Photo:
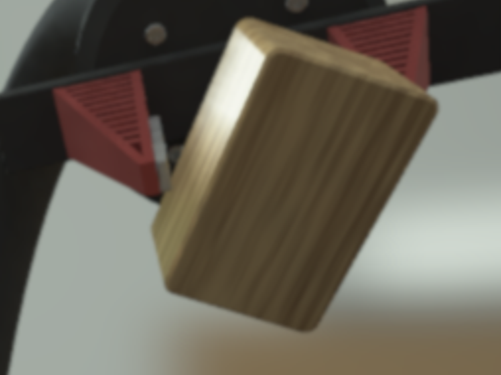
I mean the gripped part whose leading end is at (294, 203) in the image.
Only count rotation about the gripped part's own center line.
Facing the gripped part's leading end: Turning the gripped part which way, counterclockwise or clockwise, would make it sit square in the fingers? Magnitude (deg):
counterclockwise, 31 degrees
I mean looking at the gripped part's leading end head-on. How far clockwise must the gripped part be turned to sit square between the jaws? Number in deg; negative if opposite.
-31
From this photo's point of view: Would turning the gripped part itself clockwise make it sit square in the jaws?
no
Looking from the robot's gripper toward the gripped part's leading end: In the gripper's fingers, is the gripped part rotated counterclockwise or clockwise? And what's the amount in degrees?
counterclockwise, 31 degrees
